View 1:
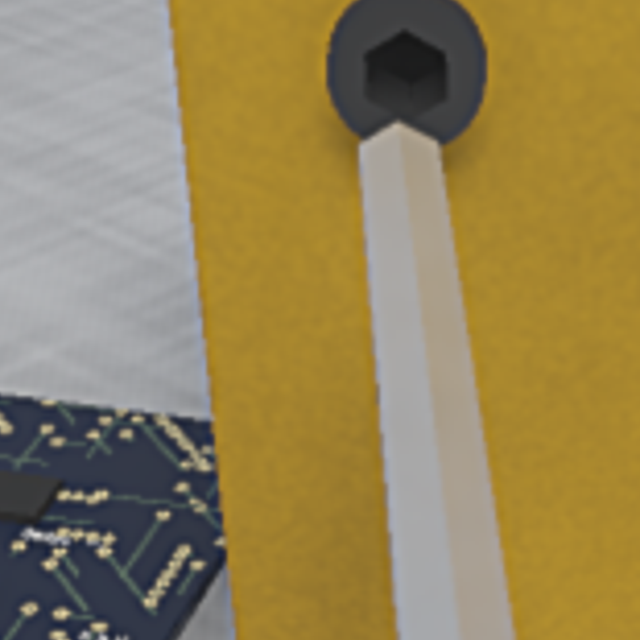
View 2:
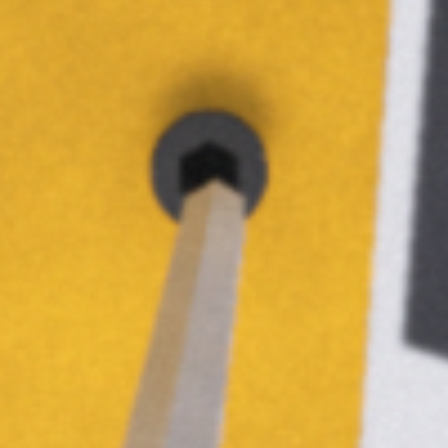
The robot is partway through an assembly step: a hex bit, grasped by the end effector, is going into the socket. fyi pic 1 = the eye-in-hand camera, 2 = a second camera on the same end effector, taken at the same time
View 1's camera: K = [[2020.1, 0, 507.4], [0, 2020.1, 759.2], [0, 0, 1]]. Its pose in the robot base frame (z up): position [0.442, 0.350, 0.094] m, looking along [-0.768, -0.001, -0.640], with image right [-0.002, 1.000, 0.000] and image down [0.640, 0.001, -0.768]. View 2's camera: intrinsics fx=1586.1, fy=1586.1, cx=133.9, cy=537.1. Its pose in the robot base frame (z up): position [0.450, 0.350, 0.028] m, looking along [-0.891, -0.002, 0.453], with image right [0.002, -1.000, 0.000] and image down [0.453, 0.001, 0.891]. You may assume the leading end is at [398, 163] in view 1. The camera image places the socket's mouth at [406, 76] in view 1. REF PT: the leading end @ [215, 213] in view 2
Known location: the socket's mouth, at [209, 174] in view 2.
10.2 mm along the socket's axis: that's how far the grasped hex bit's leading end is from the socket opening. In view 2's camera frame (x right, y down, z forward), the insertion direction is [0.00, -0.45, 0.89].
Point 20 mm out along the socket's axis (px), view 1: [388, 254]
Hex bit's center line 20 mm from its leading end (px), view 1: [424, 384]
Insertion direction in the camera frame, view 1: [0.00, -0.64, 0.77]
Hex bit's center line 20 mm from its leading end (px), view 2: [197, 311]
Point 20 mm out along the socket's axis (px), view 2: [224, 262]
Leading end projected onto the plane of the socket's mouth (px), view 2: [208, 173]
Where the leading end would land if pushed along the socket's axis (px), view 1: [407, 79]
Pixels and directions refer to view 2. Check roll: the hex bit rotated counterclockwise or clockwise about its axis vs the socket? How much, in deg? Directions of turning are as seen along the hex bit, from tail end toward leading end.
0°
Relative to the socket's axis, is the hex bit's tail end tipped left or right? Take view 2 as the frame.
Left
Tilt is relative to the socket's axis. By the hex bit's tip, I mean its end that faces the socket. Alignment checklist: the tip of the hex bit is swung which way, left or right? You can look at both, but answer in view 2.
right
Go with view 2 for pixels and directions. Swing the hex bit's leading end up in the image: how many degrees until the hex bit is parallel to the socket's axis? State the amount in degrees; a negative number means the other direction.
1
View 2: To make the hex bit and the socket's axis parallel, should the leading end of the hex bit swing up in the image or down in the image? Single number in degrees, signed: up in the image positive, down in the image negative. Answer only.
1
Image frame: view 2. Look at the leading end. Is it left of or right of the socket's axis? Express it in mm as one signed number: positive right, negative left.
-0.1
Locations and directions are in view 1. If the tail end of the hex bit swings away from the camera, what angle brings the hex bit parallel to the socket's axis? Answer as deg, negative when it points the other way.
-1
